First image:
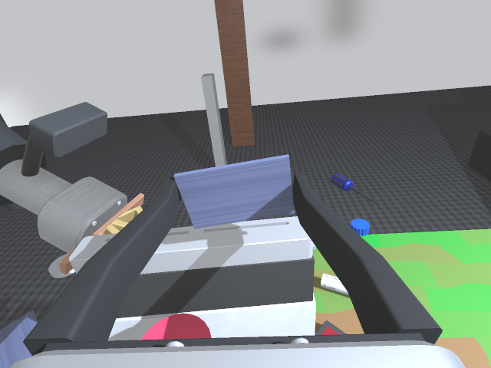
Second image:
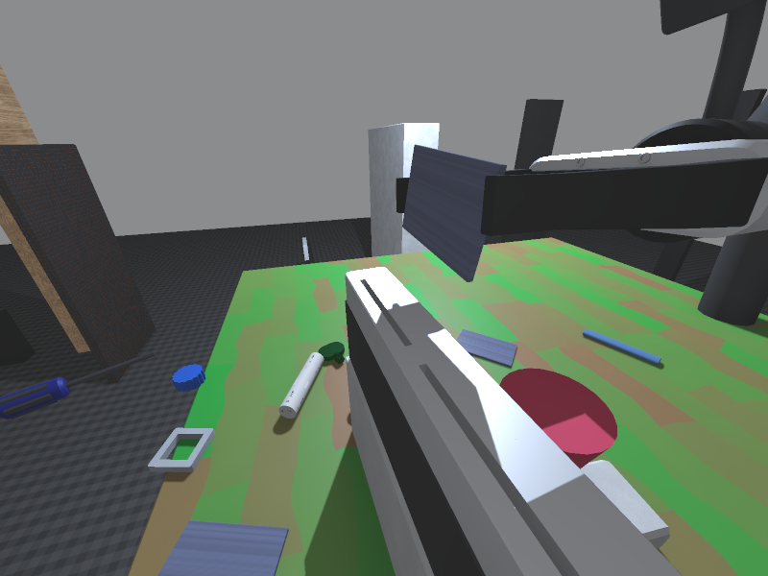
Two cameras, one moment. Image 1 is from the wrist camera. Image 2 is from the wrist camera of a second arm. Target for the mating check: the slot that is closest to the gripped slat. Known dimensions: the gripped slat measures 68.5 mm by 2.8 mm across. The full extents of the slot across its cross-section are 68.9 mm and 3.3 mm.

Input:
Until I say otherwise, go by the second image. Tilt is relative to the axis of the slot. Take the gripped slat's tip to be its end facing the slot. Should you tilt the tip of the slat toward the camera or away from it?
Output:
toward
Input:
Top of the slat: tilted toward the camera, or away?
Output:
Toward
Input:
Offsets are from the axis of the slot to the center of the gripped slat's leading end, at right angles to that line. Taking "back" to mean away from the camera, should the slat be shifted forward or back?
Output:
forward
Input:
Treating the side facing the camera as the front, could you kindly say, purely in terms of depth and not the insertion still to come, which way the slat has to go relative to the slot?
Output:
Toward the front
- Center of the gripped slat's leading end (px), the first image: (243, 220)
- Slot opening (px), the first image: (246, 226)
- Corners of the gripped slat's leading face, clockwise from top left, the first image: (195, 226), (293, 210), (294, 213), (194, 229)
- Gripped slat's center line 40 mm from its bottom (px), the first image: (232, 171)
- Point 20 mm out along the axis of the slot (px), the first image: (243, 206)
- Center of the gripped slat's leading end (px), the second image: (430, 249)
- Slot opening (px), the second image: (381, 306)
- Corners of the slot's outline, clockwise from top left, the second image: (359, 280), (364, 279), (412, 344), (405, 346)
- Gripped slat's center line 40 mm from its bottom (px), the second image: (448, 163)
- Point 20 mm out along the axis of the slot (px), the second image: (380, 270)
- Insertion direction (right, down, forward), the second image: [0.01, 0.89, 0.45]
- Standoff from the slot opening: 27.1 mm
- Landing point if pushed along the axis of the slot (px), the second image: (427, 297)
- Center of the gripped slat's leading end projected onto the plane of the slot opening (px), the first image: (247, 249)
